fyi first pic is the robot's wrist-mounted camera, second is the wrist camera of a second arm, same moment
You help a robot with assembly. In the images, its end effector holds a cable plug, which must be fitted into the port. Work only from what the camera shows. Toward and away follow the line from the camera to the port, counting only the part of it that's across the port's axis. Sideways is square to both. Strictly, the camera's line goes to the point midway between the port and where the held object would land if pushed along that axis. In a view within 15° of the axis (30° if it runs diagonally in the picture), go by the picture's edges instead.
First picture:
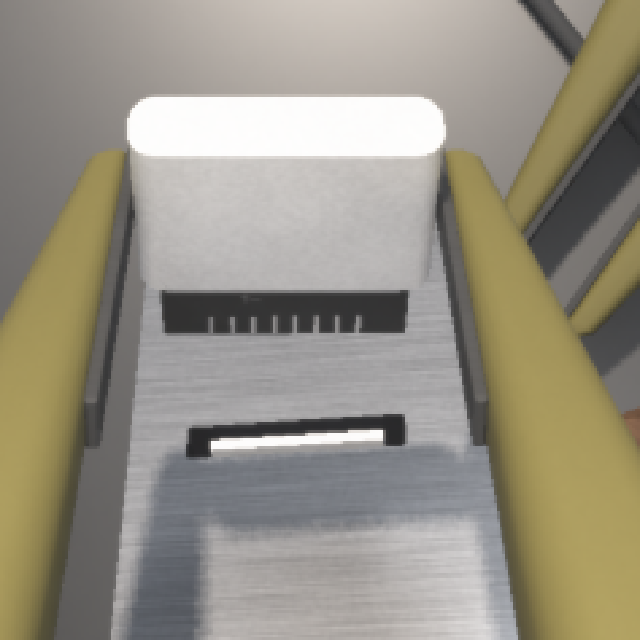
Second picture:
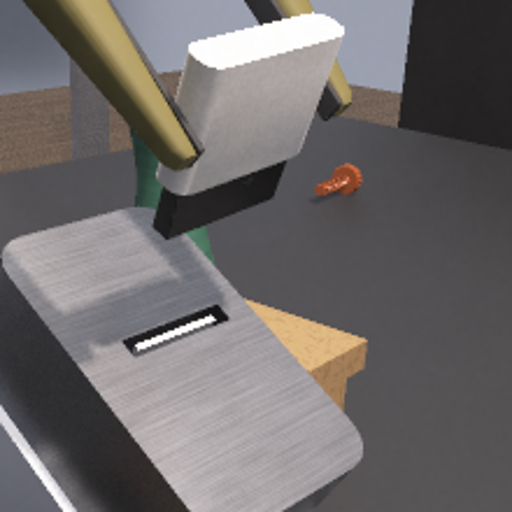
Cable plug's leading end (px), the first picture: [284, 318]
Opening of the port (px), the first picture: [296, 436]
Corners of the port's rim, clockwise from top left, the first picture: [188, 427], [405, 413], [407, 445], [186, 459]
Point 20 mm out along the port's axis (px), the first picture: [281, 335]
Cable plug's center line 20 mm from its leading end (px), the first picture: [285, 217]
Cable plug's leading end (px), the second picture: [214, 212]
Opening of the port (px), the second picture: [178, 329]
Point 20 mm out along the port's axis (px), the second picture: [216, 264]
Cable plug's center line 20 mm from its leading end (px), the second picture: [243, 122]
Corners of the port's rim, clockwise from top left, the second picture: [120, 340], [217, 304], [230, 319], [134, 357]
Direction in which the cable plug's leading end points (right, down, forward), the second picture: [-0.19, 0.66, 0.73]
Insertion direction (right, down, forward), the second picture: [-0.35, 0.61, 0.72]
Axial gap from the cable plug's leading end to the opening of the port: 29.5 mm
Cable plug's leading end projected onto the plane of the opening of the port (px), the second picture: [158, 313]
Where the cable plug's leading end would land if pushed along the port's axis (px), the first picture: [307, 471]
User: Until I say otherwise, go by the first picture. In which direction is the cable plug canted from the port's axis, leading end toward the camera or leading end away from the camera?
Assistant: Away
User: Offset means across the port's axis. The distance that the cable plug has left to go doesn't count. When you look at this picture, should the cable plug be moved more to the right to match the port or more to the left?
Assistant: left
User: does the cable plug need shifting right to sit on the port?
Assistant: no
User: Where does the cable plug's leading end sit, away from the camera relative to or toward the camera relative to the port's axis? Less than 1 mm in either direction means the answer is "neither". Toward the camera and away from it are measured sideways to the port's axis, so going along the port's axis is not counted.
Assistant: Toward
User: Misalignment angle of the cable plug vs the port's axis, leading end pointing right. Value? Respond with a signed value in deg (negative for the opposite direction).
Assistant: -4.9
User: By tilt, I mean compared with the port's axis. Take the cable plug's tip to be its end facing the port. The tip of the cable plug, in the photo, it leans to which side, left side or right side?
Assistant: left
